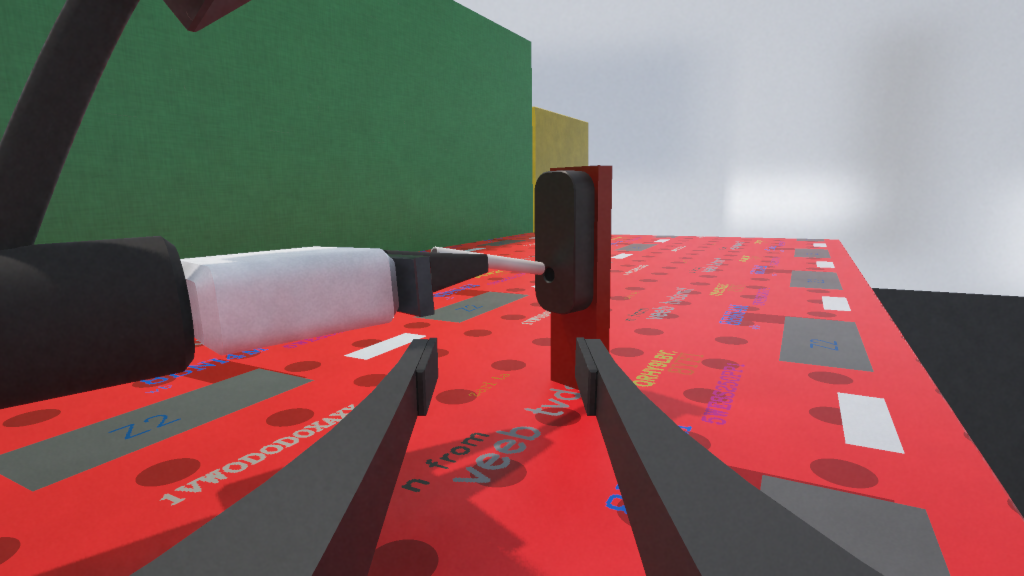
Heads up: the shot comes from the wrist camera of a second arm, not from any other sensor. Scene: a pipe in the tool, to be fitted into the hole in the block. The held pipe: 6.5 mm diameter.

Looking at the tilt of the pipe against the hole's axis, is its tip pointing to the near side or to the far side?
far side

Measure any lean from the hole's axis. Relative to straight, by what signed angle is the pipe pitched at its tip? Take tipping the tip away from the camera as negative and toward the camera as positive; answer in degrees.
-3.5°

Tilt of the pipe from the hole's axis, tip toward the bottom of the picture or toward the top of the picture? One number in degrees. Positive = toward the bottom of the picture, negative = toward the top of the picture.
11.0

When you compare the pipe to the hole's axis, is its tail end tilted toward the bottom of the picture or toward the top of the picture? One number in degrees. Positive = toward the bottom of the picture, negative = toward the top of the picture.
-11.0

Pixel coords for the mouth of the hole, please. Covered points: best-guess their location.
(548,274)

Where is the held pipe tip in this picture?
(540,268)

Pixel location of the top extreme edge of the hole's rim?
(547,267)

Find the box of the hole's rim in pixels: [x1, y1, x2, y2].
[543, 267, 553, 281]

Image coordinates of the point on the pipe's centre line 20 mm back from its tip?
(511,264)

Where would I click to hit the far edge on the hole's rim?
(543,275)

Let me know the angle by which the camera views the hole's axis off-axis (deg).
45.3°

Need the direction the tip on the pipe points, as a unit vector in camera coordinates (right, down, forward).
[0.73, 0.07, 0.68]

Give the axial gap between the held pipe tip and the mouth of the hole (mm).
5.1 mm

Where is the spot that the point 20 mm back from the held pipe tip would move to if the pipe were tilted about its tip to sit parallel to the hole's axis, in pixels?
(510,272)

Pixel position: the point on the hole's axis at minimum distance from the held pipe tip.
(541,275)
